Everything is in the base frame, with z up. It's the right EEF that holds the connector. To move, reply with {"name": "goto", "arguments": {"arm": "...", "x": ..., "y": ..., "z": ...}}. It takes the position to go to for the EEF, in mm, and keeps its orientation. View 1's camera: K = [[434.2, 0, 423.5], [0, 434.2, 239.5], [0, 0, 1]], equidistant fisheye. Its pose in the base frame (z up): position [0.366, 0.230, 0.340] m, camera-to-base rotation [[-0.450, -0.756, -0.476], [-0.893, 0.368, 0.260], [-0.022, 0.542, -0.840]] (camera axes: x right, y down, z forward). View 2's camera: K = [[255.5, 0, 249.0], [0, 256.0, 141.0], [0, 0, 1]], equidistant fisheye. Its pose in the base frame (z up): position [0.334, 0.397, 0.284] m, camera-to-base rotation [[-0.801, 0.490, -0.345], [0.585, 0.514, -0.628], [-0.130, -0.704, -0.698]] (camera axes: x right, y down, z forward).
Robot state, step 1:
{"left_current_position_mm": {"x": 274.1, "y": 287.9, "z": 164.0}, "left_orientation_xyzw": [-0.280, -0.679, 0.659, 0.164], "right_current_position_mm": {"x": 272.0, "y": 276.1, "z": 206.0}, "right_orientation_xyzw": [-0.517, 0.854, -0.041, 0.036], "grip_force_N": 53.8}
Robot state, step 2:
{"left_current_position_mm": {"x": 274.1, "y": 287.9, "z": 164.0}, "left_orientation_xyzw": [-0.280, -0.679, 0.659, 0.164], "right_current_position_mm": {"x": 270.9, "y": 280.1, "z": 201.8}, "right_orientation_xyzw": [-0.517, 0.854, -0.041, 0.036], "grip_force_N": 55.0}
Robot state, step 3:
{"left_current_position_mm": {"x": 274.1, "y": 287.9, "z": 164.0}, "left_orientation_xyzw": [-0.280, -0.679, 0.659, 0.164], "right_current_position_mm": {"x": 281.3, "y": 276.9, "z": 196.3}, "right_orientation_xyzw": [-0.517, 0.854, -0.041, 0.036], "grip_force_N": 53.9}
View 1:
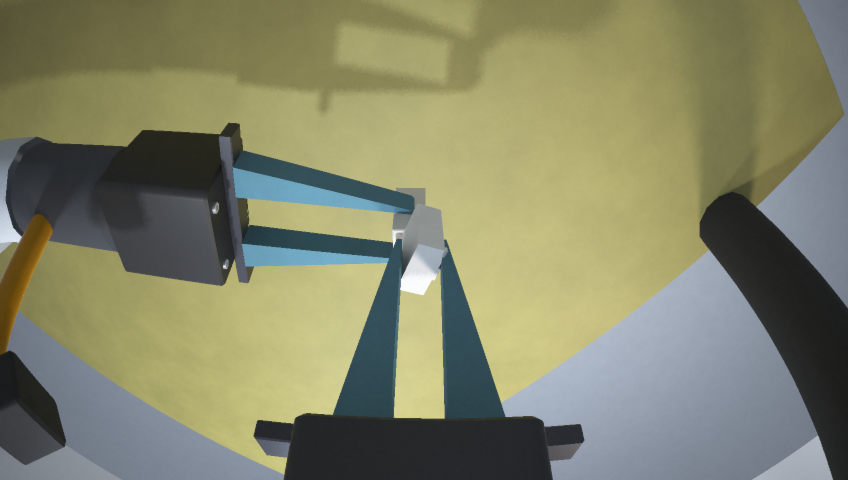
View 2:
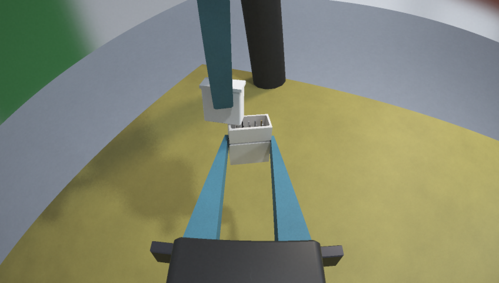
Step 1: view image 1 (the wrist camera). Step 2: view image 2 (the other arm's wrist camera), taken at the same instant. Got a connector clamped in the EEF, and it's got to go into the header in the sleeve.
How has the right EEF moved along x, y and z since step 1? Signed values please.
{"x": 9.3, "y": 0.8, "z": -9.7}

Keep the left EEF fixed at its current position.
{"name": "goto", "arguments": {"arm": "left", "x": 274.1, "y": 287.9, "z": 164.0}}
